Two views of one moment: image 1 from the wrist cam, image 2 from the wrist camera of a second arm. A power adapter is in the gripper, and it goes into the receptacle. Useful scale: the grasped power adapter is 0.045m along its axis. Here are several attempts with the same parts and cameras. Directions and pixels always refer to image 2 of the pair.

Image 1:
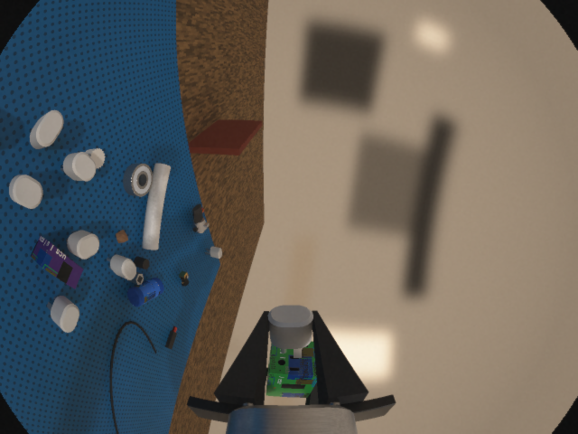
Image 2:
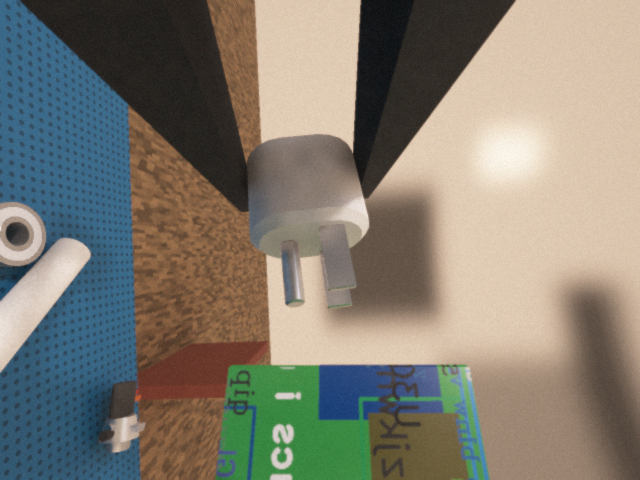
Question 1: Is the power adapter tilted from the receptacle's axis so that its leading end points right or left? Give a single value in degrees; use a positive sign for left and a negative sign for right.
-8
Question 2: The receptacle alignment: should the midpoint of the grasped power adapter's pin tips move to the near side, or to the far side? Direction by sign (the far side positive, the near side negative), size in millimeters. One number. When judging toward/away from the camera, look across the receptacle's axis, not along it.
-1.7
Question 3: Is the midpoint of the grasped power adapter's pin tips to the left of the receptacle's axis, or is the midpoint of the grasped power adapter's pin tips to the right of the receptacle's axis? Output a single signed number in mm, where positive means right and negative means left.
0.0
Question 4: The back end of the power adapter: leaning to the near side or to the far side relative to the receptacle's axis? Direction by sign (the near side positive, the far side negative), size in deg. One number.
-2
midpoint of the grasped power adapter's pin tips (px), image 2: (320, 301)
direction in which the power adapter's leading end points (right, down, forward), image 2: [0.14, 0.87, -0.47]

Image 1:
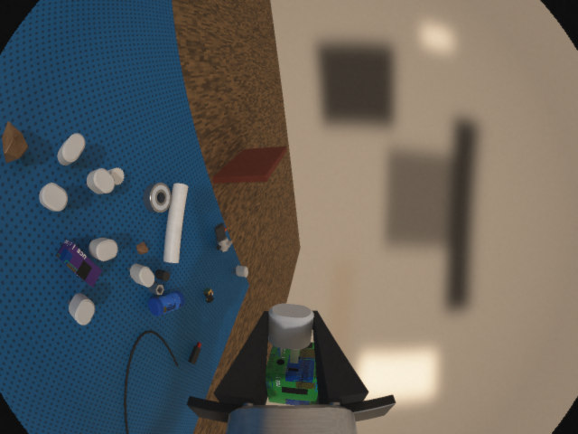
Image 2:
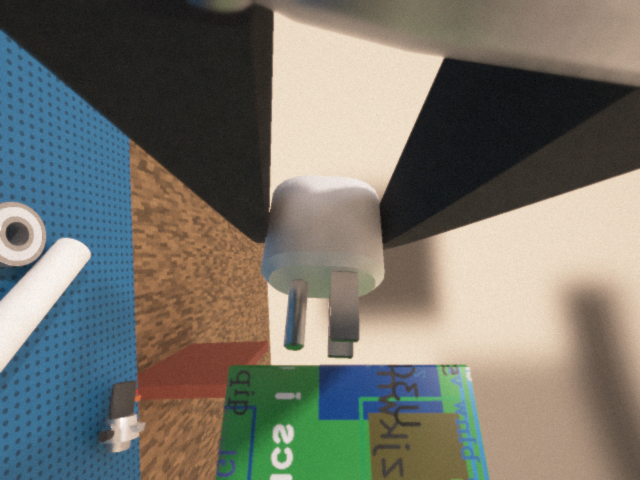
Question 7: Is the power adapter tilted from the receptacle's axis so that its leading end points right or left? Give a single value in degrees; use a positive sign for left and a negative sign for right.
2
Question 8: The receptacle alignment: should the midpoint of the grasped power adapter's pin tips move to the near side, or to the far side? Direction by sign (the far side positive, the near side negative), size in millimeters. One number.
-2.5
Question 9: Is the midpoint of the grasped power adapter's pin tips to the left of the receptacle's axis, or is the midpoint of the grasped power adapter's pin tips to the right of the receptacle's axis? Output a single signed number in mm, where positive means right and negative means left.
-0.1
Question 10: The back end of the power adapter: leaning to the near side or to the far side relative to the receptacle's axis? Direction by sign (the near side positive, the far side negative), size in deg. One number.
-7
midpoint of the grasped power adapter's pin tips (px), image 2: (319, 349)
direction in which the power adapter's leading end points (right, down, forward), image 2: [-0.03, 0.83, -0.55]
